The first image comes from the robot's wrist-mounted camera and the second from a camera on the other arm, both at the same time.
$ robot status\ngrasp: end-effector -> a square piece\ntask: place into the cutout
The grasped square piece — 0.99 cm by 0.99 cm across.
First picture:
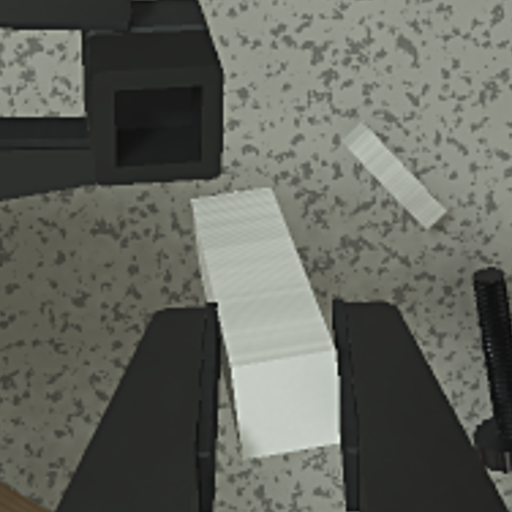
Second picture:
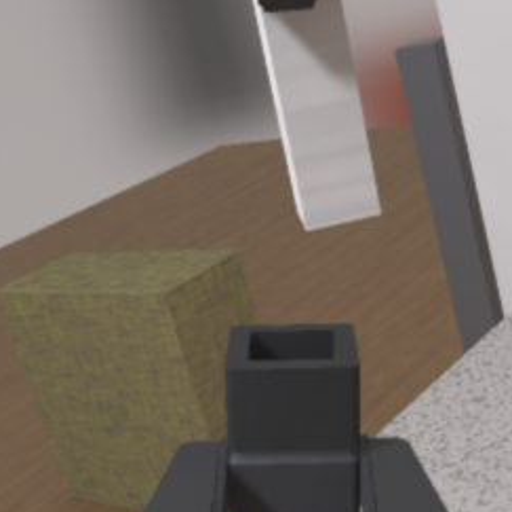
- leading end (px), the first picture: (235,230)
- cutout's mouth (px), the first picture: (158,126)
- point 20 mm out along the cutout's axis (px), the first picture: (178,208)
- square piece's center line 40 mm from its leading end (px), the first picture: (284,391)
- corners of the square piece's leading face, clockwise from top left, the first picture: (190,199), (271,187), (279,260), (200,273)
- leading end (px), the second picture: (338,213)
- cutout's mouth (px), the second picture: (292,344)
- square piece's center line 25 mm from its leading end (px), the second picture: (301,25)
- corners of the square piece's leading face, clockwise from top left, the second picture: (298,212), (367,196), (381,214), (306,231)
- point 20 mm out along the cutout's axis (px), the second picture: (289,194)
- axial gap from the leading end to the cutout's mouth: 15.7 mm
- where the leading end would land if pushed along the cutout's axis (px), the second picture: (339,325)
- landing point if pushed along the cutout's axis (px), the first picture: (216,166)
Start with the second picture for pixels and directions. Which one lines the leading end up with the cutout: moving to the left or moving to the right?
left
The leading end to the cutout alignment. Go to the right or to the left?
left
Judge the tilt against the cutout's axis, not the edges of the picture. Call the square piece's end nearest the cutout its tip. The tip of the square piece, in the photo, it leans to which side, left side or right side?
right
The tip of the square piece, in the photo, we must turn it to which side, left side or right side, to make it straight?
left
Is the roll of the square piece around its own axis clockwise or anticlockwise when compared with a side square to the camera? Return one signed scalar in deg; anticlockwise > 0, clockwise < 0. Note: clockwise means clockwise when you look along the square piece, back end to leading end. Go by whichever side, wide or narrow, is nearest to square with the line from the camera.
6
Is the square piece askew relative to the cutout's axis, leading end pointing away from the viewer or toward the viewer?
away
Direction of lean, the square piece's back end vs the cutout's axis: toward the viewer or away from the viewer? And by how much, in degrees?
toward, 3°
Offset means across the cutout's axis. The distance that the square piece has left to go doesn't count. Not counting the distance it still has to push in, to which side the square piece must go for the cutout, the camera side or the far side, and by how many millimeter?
To the camera side, 7.8 mm.
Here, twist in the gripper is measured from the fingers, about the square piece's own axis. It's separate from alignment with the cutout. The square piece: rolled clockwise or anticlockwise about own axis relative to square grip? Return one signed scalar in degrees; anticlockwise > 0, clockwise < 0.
4
